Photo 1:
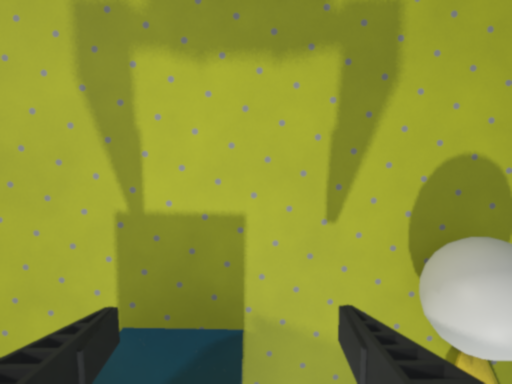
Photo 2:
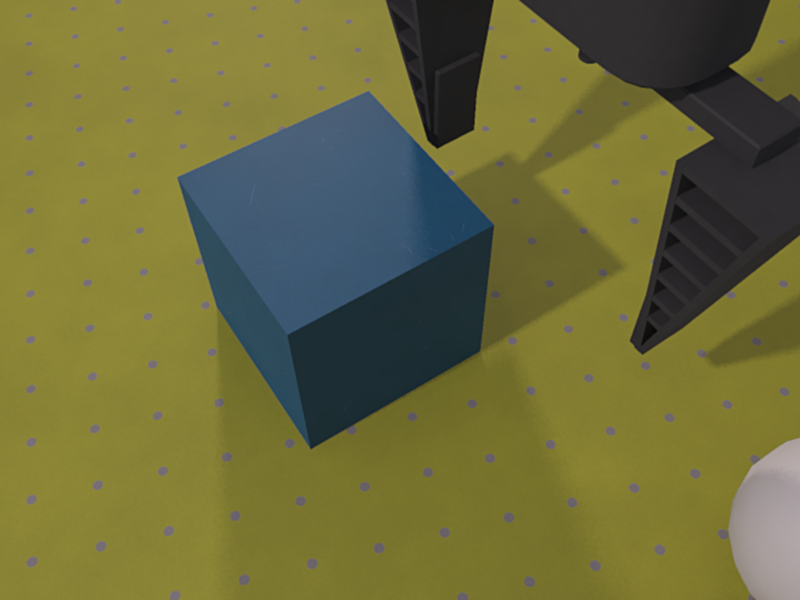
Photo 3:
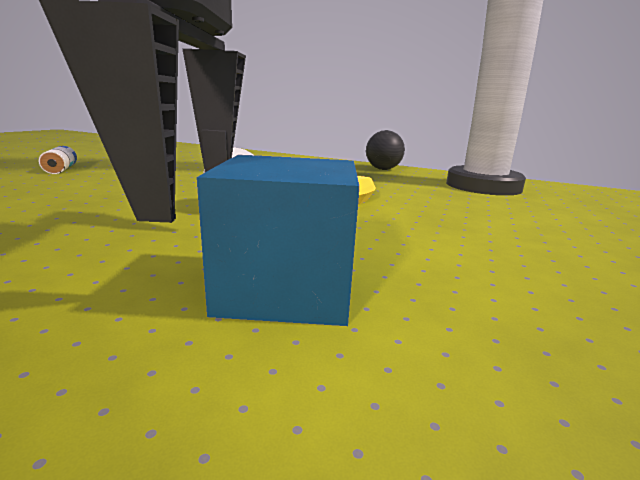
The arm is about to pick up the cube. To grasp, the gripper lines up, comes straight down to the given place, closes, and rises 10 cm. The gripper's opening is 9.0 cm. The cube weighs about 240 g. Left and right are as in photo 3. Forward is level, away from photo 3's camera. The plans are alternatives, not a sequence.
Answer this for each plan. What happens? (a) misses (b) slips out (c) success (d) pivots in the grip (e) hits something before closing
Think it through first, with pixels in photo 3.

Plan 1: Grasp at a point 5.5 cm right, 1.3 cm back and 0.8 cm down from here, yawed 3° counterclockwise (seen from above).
Open fingertips: (291, 198) and (284, 251)
Their height above the table: 3.3 cm
Way in: a finger hits the cube at (266, 179).
Answer: e

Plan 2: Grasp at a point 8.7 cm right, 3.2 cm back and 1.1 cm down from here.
Open fingertips: (355, 279) and (345, 212)
Their height above the table: 3.0 cm
Way in: clear.
The fingers overlap it by 3.4 cm from their tips.
Width at the pads: 6.4 cm
Once gripped, the pads press on it head-on.
Weight: about 240 g
Center of mass: (287, 231), 3.1 cm horizontally from the middle of where it's gripped
The pads can hold that.
Answer: c
